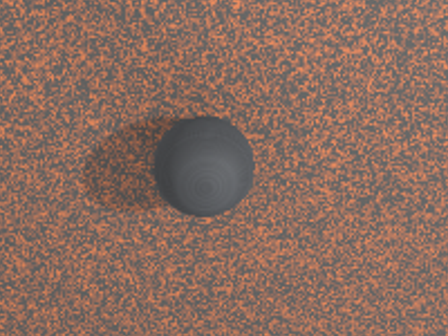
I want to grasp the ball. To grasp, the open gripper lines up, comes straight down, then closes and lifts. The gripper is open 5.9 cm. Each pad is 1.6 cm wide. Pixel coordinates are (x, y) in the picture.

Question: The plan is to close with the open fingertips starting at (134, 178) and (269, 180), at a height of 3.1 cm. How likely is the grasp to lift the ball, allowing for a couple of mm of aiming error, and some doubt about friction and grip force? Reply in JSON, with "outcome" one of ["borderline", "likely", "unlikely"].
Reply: {"outcome": "borderline"}
